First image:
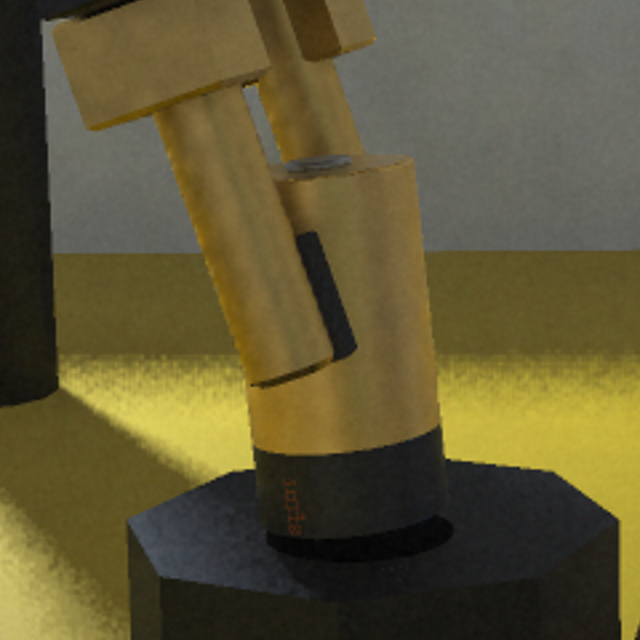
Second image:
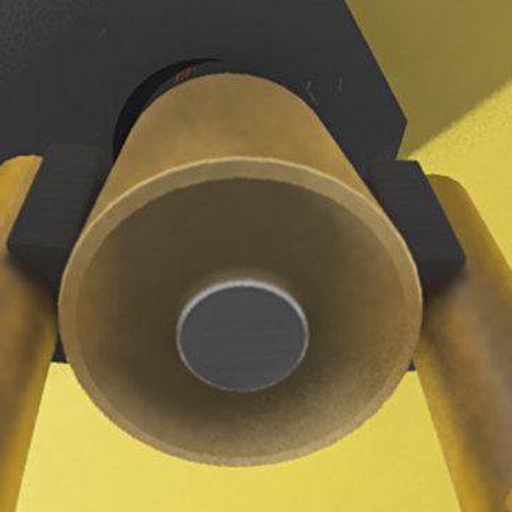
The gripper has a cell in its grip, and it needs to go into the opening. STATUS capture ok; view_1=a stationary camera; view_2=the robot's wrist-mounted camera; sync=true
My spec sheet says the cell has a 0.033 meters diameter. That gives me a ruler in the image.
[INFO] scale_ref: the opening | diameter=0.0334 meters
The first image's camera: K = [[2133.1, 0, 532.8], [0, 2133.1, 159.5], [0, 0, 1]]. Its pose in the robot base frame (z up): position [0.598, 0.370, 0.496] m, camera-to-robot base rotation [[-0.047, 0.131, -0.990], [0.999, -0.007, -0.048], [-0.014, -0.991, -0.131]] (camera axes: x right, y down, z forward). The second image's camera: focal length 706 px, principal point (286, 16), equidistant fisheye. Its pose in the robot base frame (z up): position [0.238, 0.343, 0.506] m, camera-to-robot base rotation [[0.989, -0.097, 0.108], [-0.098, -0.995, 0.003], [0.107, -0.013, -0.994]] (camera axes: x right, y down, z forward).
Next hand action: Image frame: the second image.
Swing the cell's rear end 5° toward the top of the picture, pivoting on its tip. Shift the cell 4 mm left. Then guide it straight in.
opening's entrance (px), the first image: (360, 532)
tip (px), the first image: (355, 512)
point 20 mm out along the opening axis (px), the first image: (357, 422)
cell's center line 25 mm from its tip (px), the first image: (340, 372)
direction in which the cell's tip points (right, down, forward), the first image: [0.10, 0.99, 0.11]
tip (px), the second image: (227, 155)
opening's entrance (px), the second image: (205, 151)
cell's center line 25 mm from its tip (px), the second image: (231, 203)
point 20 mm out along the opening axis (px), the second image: (204, 174)
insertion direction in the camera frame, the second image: [-0.11, 0.01, 0.99]
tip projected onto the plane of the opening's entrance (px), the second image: (226, 150)
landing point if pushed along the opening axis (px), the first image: (356, 539)
